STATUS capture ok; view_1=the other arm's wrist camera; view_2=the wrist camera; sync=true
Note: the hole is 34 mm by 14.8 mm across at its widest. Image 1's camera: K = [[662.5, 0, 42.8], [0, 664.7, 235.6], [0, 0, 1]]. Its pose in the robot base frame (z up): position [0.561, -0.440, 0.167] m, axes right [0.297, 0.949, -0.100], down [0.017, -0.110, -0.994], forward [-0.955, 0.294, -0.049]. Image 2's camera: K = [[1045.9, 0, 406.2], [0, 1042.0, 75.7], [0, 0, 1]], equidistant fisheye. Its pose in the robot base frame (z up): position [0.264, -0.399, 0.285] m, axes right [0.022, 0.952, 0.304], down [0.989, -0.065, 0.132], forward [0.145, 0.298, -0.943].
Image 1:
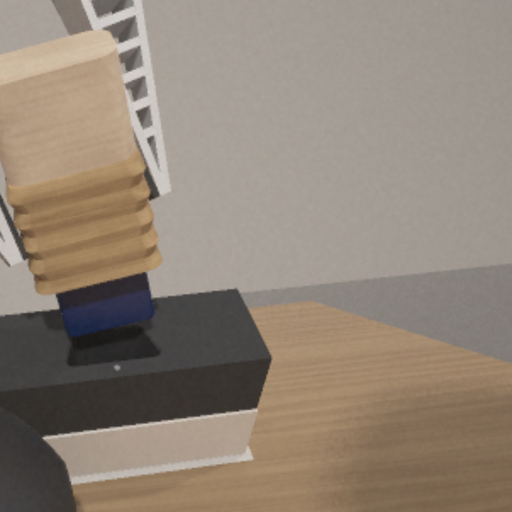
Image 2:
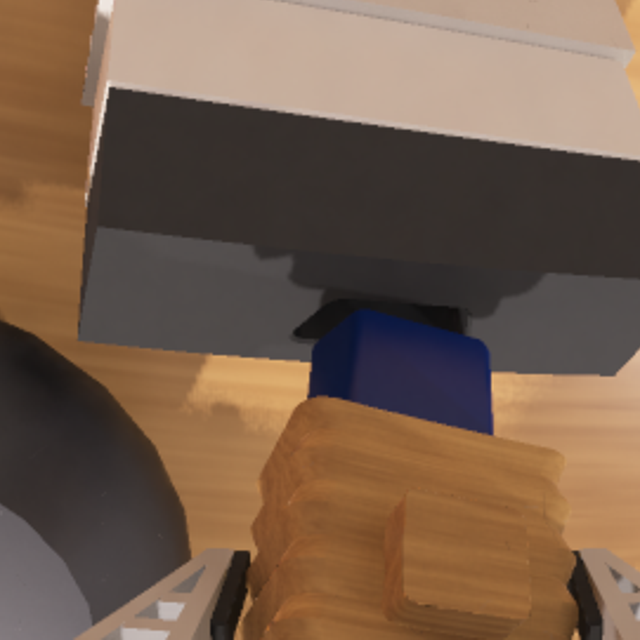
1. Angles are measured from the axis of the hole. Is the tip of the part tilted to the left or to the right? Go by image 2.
The tip is tilted to the right.
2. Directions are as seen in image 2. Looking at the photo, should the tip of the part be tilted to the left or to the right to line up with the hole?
To the left.
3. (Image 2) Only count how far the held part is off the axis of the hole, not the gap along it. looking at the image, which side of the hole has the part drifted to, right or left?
right
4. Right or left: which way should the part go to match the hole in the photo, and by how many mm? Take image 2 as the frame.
Left, 3.0 mm
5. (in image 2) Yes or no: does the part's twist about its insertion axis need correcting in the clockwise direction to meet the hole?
No
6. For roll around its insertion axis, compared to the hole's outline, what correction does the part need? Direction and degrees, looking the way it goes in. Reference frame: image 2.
Counterclockwise 2.5°
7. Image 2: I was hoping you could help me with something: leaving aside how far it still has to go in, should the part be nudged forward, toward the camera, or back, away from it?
back
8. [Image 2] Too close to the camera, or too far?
Too close.
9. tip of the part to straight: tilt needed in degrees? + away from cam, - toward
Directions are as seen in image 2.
-12.1°
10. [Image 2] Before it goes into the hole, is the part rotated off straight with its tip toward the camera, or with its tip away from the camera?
It's rotated with its tip away from the camera.
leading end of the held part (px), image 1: [109, 316]
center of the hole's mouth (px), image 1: [110, 344]
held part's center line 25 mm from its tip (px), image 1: [95, 263]
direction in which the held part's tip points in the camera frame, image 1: [0.24, 0.81, 0.54]
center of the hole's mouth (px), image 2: [390, 326]
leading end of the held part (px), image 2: [410, 346]
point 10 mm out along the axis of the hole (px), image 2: [397, 374]
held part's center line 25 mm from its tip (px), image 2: [408, 463]
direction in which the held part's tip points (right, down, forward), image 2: [0.01, -0.56, 0.83]
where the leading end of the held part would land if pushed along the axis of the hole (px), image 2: [404, 308]
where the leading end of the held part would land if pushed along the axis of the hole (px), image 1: [108, 331]
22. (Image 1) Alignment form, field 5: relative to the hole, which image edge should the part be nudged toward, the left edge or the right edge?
Right edge
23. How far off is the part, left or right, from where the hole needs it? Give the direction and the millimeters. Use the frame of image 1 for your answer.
1.1 mm left
